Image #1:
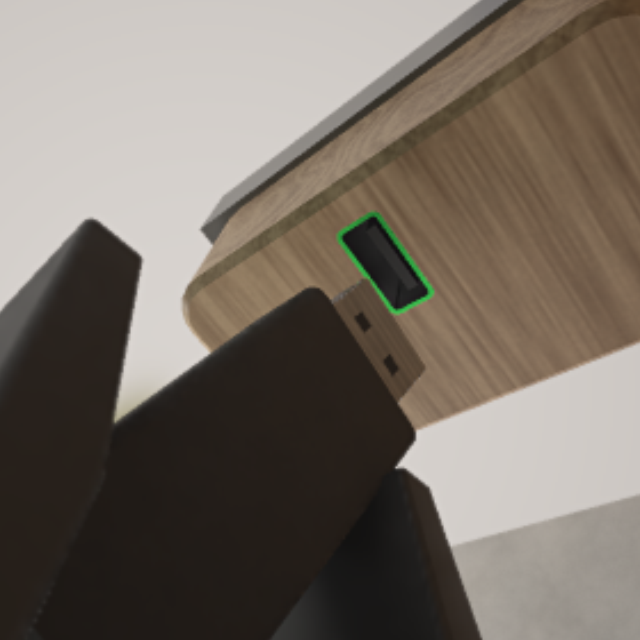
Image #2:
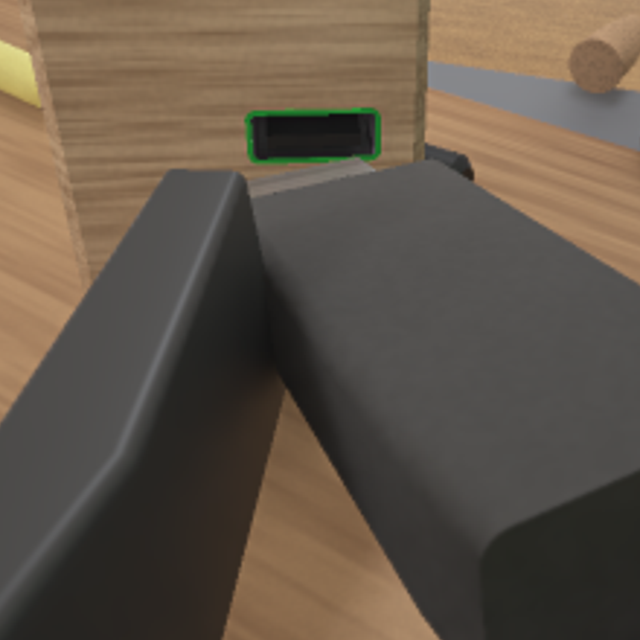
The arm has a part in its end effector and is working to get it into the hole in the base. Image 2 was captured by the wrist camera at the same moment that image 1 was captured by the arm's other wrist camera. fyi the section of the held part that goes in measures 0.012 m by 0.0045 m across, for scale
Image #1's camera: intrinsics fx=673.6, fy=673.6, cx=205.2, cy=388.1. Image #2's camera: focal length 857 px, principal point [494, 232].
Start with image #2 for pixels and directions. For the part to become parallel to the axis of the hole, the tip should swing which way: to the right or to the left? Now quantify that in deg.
16° right

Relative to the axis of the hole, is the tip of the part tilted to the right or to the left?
left

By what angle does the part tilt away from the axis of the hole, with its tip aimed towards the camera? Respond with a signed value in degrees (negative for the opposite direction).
-11

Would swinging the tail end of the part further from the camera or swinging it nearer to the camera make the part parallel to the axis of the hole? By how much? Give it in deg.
11° further

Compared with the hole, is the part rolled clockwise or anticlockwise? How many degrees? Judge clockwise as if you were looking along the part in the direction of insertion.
4° anticlockwise

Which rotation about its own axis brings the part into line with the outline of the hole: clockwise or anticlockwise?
clockwise

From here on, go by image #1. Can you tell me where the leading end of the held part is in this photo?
[382, 330]

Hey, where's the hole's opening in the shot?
[385, 264]

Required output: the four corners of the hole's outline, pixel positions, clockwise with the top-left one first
[339, 236], [374, 214], [430, 293], [395, 311]

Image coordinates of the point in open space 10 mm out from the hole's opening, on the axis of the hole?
[378, 306]

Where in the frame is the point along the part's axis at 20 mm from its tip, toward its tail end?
[293, 417]

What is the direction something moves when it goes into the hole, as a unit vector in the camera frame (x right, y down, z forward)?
[0.28, -0.60, 0.75]

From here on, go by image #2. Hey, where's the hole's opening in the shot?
[314, 136]

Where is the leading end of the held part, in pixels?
[299, 192]

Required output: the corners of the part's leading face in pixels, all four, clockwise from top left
[228, 183], [359, 155], [364, 201], [237, 230]

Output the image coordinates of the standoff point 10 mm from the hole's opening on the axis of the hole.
[319, 184]

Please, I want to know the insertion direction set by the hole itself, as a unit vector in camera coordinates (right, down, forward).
[-0.22, -0.54, 0.81]

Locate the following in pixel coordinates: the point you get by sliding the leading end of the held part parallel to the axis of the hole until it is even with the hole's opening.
[295, 132]

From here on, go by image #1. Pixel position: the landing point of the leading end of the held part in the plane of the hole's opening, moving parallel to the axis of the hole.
[390, 278]
